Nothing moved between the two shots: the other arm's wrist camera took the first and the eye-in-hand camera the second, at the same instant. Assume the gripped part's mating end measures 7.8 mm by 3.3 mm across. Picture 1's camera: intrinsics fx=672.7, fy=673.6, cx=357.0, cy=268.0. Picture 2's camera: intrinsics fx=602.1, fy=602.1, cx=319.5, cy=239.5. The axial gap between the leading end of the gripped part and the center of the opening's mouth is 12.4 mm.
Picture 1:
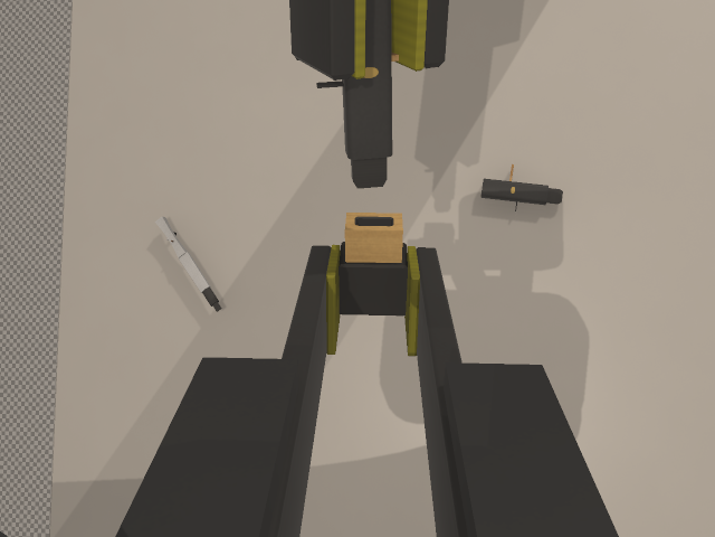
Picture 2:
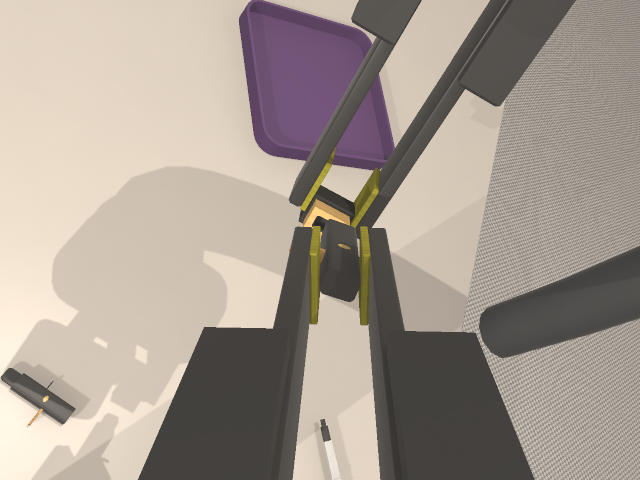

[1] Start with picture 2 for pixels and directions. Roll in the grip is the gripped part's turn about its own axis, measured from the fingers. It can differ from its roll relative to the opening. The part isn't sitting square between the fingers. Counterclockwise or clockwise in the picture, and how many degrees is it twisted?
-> Clockwise, 20°
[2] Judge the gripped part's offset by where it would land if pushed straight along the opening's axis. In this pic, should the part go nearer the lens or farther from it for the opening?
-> Farther
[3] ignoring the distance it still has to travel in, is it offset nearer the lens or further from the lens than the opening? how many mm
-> nearer the lens, 5.4 mm
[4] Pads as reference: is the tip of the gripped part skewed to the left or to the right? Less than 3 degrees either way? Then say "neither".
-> neither
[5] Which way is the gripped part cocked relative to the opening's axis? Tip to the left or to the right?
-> left
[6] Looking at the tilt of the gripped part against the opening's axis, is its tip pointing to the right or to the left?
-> left
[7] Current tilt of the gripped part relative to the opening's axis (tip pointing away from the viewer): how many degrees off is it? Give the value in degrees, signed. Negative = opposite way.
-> -2
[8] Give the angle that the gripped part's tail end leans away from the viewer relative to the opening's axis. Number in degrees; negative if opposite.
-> 2
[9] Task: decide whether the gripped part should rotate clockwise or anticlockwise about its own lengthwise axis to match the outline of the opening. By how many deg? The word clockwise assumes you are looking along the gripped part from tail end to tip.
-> 9 degrees clockwise
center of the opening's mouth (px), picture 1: x=374, y=221
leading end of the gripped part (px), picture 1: x=369, y=185
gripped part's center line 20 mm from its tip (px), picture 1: x=367, y=98
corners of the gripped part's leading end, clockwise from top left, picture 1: x=355, y=184, x=381, y=182, x=383, y=186, x=357, y=188
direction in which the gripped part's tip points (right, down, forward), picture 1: [0.03, 0.87, 0.49]
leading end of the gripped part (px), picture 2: x=337, y=225
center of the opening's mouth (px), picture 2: x=326, y=227
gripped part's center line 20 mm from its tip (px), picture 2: x=339, y=249
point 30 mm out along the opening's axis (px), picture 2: x=323, y=260
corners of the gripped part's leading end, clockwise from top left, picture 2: x=330, y=218, x=347, y=224, x=344, y=231, x=328, y=225
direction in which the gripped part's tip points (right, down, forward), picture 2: [0.01, -0.39, 0.92]
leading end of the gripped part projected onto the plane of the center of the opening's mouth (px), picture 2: x=338, y=213
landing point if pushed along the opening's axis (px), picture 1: x=368, y=233
